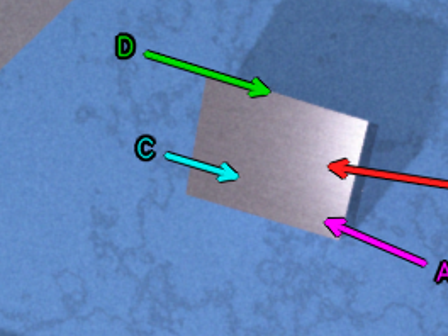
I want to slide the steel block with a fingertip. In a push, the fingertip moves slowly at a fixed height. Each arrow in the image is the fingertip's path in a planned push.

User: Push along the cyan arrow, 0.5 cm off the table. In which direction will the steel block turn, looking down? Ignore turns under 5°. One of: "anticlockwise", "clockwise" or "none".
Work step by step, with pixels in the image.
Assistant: The push goes from (167, 155) to (234, 176).
In the image, it goes mostly right.
The center of mass is at (284, 158). Projected to the push's height, it's at (290, 158).
The push's line passes below the center of mass.
Pushing right, below the center of mass, turns it counterclockwise.
Answer: anticlockwise
